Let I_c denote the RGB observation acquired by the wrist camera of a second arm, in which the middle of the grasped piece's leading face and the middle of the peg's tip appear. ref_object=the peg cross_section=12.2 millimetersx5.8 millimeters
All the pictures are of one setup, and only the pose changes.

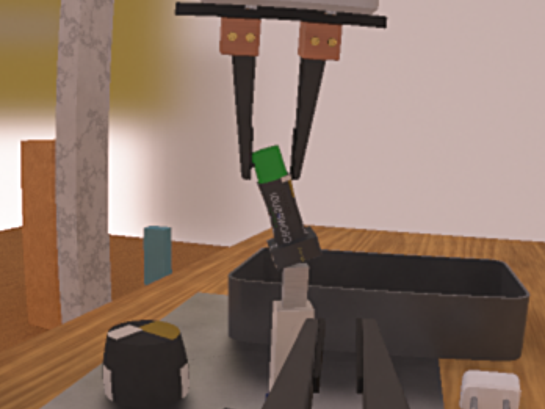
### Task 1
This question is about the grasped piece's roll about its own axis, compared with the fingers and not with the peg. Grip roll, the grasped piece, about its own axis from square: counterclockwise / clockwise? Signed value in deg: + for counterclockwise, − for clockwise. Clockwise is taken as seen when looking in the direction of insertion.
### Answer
0
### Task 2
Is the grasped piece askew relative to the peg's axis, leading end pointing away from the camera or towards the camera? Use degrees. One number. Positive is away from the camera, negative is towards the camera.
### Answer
+4
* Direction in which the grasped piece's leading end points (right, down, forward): [0.27, 0.91, 0.30]
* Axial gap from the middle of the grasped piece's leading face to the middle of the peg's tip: 5 mm

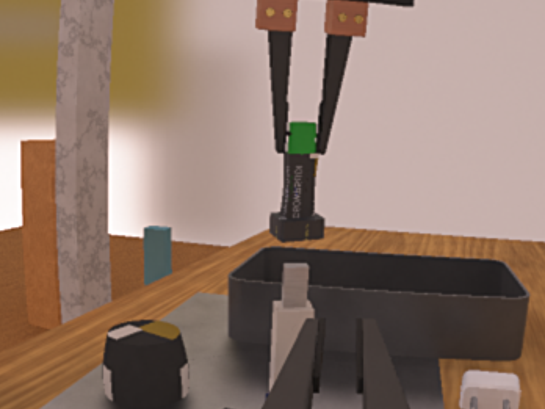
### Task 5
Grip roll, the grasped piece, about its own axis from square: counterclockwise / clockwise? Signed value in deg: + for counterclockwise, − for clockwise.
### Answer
+13
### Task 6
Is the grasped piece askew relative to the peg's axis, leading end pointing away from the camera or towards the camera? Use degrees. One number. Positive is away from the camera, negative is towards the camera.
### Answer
0
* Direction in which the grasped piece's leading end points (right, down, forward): [-0.06, 0.97, 0.25]
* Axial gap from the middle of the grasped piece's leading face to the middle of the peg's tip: 15 mm

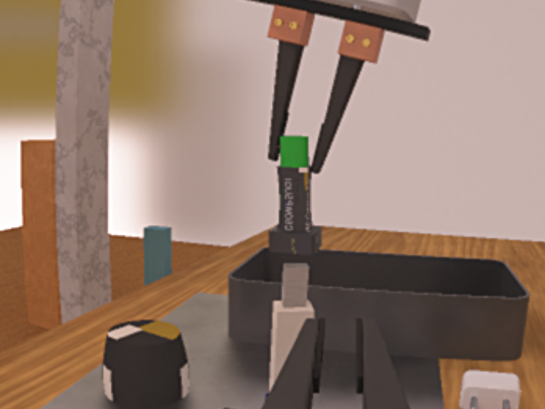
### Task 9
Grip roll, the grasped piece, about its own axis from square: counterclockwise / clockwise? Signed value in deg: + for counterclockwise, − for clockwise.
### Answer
0
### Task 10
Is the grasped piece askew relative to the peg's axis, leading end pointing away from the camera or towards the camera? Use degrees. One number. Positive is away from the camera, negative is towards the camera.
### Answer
-2
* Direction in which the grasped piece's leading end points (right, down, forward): [0.01, 0.98, 0.21]
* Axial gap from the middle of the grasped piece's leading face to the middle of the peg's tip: 7 mm

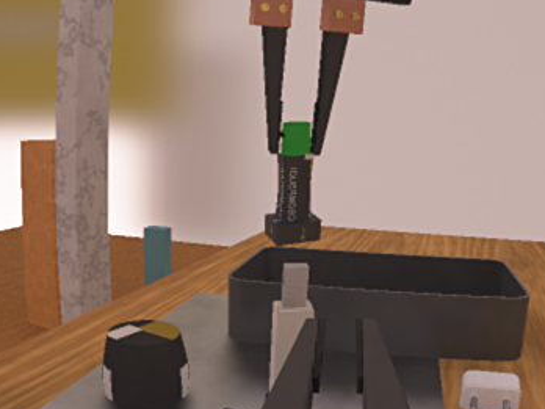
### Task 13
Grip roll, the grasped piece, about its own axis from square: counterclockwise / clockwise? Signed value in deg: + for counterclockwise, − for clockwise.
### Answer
+12
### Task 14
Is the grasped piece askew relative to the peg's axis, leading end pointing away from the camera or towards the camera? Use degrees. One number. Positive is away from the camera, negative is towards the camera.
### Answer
+4
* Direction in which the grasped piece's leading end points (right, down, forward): [-0.04, 0.95, 0.32]
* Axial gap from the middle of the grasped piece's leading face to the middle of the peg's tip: 15 mm

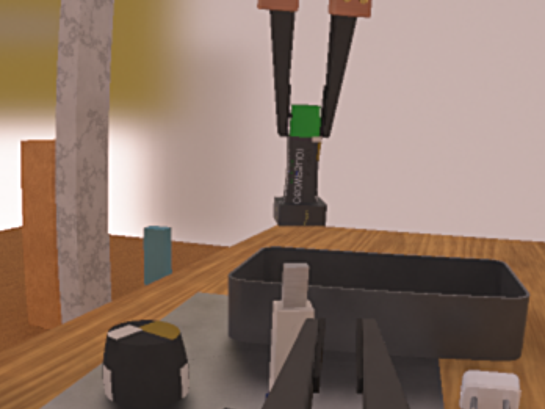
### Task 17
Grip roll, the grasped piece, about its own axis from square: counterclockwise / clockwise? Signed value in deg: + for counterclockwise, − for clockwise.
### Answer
0
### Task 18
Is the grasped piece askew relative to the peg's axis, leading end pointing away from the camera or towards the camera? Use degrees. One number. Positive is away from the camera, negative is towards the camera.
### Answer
0
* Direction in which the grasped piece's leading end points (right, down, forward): [-0.06, 0.97, 0.25]
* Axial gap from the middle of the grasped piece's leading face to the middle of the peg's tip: 24 mm

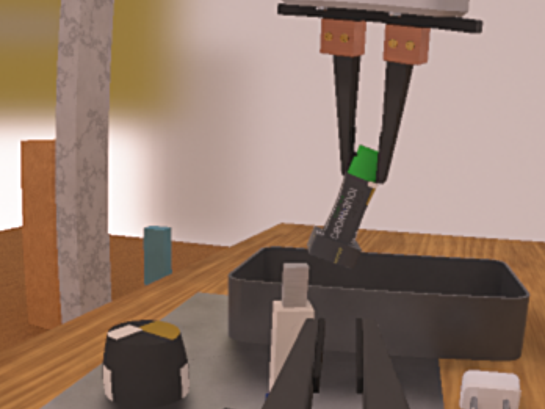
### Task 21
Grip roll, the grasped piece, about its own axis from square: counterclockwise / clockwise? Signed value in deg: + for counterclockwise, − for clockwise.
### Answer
+31
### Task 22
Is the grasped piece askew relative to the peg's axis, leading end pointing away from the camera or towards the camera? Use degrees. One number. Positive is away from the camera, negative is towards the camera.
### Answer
-4
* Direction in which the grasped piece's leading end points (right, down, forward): [-0.35, 0.92, 0.18]
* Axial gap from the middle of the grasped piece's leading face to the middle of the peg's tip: 7 mm

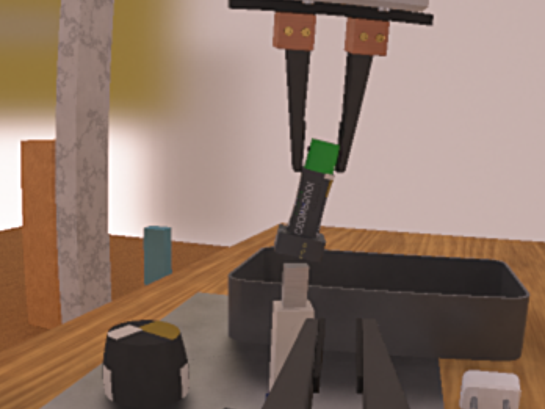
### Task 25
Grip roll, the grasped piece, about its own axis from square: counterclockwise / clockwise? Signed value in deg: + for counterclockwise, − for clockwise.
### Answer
-9
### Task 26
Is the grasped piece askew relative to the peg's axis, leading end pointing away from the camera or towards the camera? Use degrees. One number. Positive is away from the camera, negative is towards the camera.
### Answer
-4
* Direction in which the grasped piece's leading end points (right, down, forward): [-0.24, 0.95, 0.19]
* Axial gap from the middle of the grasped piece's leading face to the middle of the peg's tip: 7 mm
